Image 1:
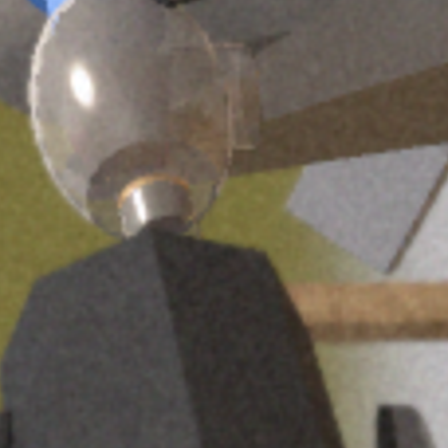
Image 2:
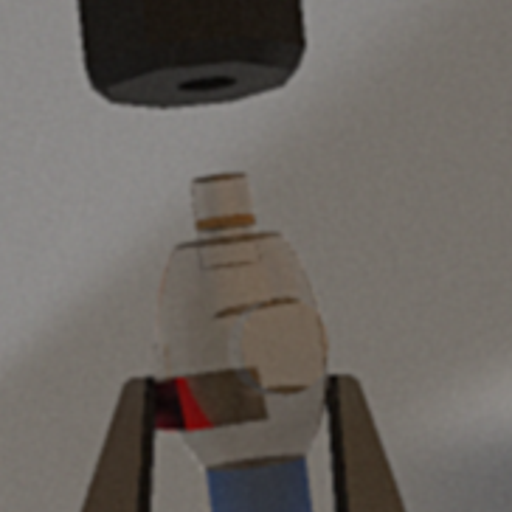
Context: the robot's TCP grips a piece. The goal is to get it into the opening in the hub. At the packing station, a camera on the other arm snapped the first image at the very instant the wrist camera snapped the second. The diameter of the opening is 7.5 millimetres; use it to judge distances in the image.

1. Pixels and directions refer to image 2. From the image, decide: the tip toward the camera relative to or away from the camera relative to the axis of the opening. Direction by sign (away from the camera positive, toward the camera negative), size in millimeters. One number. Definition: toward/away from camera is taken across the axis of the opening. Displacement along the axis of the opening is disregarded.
-1.7
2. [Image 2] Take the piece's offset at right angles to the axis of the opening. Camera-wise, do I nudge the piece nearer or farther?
farther
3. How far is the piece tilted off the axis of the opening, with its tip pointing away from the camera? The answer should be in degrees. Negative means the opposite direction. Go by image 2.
-1.4
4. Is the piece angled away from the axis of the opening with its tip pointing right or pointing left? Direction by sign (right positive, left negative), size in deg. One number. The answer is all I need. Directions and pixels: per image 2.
-1.3
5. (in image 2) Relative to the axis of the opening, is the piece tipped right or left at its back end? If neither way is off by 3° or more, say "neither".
neither
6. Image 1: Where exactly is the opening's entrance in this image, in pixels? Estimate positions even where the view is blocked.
(167, 323)
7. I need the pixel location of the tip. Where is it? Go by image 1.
(165, 243)
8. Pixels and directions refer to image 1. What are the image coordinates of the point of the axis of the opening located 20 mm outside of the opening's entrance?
(135, 186)
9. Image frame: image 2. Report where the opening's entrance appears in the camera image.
(207, 84)
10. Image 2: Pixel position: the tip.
(219, 177)
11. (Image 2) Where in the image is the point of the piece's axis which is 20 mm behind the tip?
(240, 342)
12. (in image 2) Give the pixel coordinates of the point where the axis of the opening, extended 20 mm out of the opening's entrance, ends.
(225, 248)
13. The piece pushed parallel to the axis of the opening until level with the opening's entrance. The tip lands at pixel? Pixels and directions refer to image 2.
(209, 80)
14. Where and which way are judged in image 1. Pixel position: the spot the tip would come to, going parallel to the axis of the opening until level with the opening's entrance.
(185, 325)
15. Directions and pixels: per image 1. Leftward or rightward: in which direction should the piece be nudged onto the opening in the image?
Leftward
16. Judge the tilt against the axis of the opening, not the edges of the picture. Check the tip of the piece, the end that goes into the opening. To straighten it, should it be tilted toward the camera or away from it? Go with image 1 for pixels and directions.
Toward the camera
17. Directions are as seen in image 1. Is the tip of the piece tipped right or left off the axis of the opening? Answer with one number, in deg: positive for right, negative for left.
0.5
